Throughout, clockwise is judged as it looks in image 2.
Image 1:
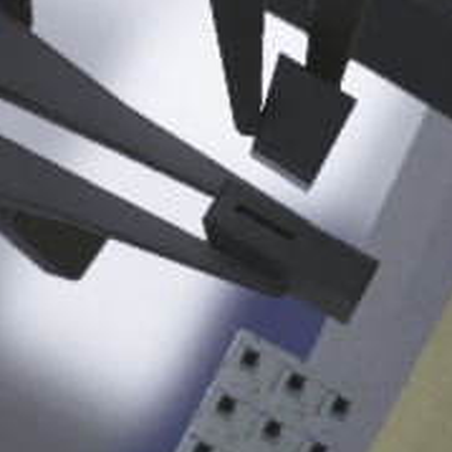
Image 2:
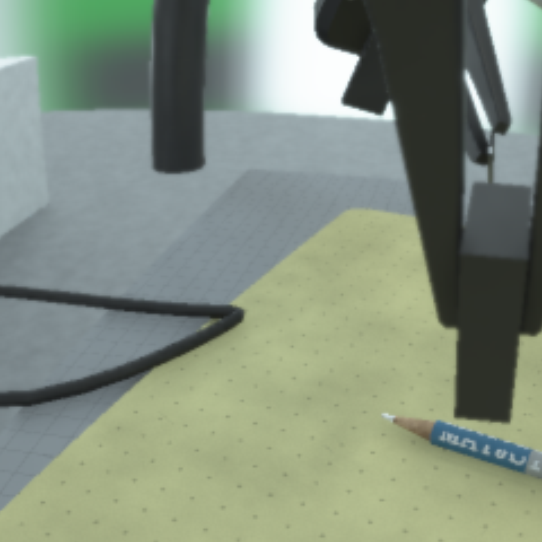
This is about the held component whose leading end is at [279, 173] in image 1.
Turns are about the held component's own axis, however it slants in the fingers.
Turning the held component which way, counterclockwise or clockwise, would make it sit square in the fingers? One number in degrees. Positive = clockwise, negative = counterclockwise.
27
